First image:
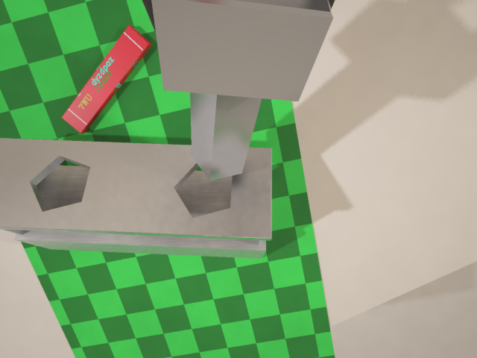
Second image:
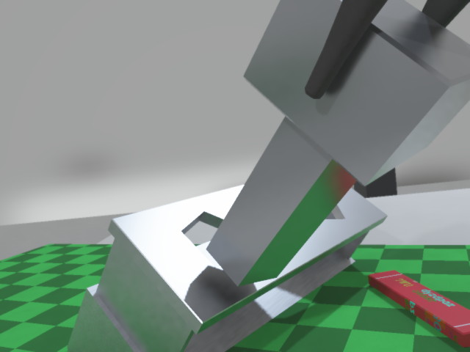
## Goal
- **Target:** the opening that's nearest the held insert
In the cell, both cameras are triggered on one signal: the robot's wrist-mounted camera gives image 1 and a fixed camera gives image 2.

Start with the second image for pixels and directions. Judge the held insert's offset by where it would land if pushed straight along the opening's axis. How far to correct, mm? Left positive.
11.8 mm
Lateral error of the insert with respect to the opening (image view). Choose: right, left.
Right
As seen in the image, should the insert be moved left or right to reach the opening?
Left
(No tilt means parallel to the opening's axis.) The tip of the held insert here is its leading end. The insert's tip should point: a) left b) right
b
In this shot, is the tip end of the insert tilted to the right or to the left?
It's tilted to the left.
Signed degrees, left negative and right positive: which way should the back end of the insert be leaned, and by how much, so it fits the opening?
-4°
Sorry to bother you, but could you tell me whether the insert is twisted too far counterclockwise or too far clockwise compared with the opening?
Counterclockwise
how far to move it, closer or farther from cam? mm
farther, 15.0 mm
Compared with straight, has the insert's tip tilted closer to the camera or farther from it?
Farther from the camera.
